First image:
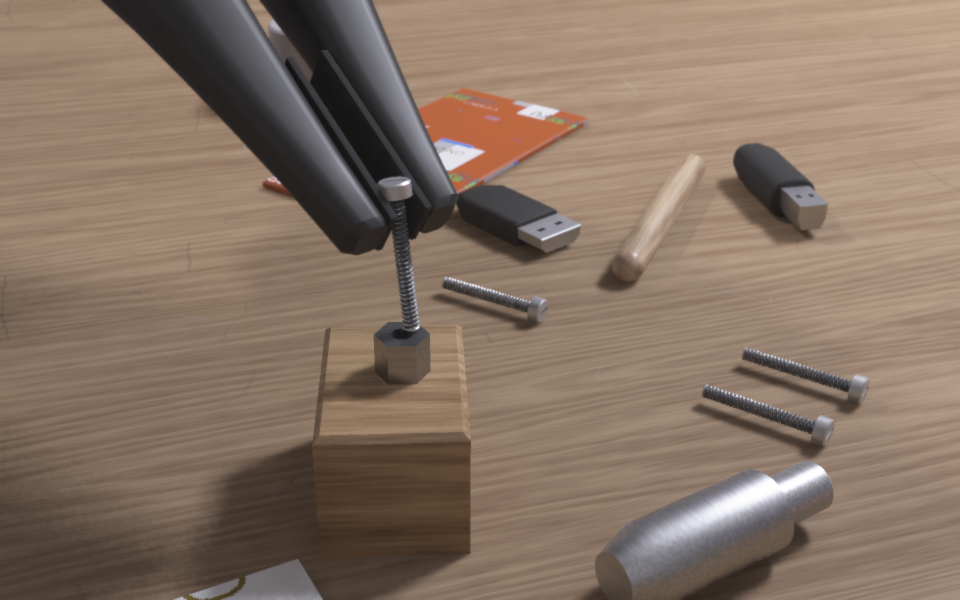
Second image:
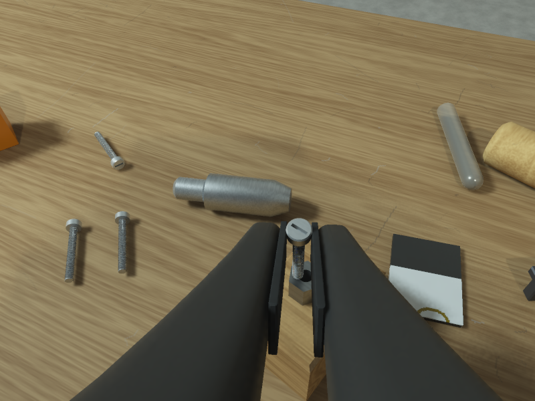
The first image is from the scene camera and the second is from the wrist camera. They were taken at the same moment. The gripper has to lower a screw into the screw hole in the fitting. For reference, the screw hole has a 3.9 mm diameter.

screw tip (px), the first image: (411, 328)
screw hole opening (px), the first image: (401, 334)
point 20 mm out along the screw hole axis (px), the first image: (398, 230)
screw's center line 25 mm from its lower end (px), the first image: (394, 190)
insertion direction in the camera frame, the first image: [-0.01, 0.88, 0.48]
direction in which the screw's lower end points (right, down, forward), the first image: [0.09, 0.93, 0.35]
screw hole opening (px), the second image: (305, 275)
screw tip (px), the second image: (297, 274)
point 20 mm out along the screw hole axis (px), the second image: (309, 231)
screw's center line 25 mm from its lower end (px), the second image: (299, 232)
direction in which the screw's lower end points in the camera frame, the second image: [0.05, 0.52, 0.85]
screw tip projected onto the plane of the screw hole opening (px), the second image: (297, 275)
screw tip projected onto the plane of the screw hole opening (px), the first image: (411, 330)

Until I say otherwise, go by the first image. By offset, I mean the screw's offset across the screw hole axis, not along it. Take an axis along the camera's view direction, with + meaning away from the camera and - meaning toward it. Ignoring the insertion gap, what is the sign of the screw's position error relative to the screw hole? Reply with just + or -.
+

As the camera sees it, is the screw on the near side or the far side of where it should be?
the far side

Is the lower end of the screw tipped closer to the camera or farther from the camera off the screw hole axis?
closer

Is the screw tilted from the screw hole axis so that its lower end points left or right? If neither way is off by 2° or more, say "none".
right

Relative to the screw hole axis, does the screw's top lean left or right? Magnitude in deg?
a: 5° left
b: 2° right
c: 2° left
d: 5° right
a
